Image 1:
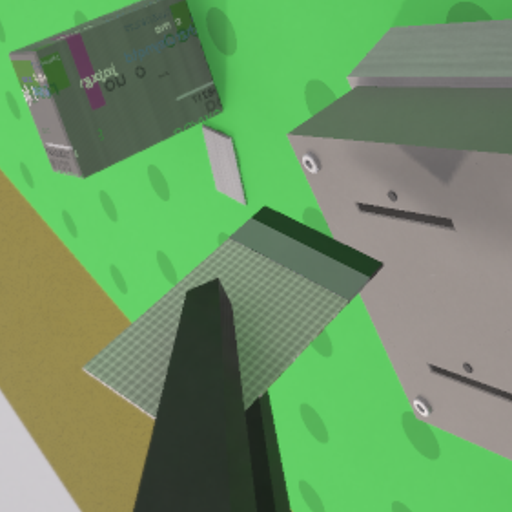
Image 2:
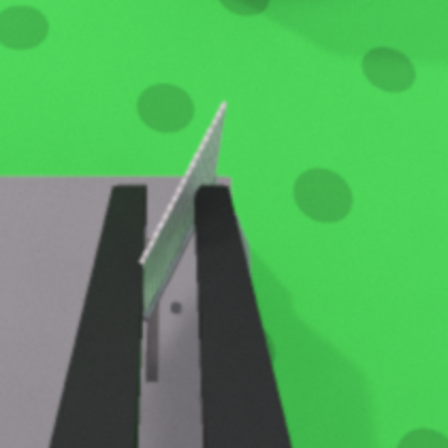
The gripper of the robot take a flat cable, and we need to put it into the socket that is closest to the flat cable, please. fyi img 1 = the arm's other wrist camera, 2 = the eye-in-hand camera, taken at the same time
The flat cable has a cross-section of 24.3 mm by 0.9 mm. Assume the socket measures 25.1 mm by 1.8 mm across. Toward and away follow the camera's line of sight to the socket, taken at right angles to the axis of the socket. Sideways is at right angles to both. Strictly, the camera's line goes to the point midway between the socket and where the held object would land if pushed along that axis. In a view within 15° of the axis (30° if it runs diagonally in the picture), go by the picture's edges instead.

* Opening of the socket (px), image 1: (401, 215)
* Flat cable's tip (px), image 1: (321, 234)
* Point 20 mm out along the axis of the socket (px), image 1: (318, 281)
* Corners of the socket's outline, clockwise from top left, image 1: (355, 203), (450, 219), (454, 229), (359, 211)
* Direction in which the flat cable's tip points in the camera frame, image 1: [0.64, -0.46, 0.62]
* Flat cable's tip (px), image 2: (179, 254)
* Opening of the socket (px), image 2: (153, 307)
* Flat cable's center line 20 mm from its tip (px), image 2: (181, 225)
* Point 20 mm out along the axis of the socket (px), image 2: (151, 258)
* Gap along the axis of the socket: 14 mm
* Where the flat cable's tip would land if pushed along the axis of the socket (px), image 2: (179, 289)
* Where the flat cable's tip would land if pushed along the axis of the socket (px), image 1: (379, 190)
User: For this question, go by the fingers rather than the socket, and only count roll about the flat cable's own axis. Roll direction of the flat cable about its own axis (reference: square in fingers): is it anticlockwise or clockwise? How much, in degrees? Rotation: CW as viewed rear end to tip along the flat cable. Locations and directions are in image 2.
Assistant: Clockwise, 27 deg
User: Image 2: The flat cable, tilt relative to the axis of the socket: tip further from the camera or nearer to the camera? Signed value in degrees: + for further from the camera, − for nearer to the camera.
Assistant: 12
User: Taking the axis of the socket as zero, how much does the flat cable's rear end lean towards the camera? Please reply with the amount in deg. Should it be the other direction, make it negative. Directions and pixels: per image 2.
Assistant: 12
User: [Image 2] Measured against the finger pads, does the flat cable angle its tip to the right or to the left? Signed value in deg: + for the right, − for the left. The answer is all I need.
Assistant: 0
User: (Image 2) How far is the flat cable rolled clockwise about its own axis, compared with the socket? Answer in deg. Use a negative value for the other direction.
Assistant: 27
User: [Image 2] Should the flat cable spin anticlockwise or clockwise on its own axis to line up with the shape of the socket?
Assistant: Anticlockwise
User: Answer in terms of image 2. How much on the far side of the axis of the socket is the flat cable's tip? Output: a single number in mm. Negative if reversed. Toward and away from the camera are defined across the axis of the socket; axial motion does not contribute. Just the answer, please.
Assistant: 3
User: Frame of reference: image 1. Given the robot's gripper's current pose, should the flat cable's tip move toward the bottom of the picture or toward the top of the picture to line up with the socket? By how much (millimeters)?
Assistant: Down, 6 mm
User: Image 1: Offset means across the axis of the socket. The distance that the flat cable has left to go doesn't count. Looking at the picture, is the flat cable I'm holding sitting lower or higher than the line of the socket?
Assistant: higher
